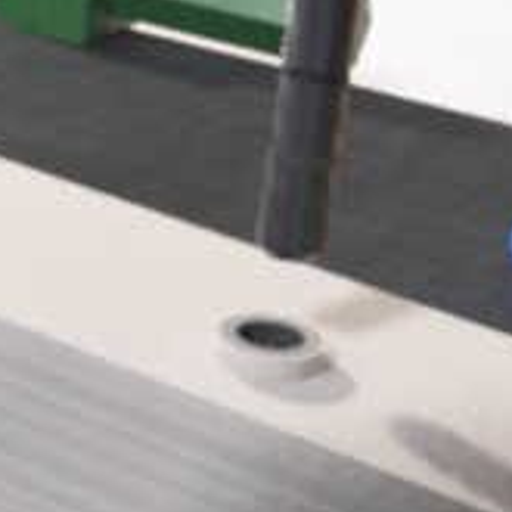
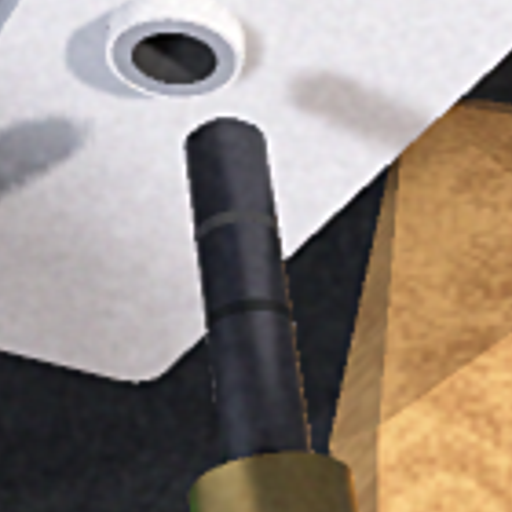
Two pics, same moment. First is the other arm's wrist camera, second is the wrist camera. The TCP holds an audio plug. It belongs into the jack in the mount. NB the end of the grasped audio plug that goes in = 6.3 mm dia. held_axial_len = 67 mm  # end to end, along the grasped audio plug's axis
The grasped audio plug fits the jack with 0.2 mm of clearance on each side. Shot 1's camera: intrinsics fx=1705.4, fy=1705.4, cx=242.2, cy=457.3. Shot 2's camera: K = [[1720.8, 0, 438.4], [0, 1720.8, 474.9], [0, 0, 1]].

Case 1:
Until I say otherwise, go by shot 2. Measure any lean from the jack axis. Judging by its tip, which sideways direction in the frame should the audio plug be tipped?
Right

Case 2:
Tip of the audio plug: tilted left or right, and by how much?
Left by 8°

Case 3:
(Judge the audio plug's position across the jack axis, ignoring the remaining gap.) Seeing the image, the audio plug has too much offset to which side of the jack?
The right

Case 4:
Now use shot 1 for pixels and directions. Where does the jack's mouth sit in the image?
(270, 335)

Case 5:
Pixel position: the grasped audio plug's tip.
(288, 257)

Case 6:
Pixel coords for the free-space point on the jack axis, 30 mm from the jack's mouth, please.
(318, 13)

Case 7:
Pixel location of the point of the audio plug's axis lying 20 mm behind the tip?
(320, 39)

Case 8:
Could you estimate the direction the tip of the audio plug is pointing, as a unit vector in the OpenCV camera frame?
[-0.13, 0.93, 0.33]

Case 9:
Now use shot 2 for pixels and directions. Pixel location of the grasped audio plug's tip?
(223, 133)

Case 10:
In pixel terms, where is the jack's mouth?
(174, 58)

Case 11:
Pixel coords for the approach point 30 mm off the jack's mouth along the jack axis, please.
(156, 404)

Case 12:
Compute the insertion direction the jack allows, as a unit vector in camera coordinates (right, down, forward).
[-0.02, -0.92, 0.40]

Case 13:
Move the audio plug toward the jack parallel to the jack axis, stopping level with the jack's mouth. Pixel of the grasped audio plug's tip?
(226, 65)

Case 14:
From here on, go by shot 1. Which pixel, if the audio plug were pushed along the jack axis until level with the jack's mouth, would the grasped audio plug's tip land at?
(279, 319)

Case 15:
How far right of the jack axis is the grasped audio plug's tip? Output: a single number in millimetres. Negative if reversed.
0.6

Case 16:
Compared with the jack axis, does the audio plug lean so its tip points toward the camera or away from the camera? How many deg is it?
Toward, 8°

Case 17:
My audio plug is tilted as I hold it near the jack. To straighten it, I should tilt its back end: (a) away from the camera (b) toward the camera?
b
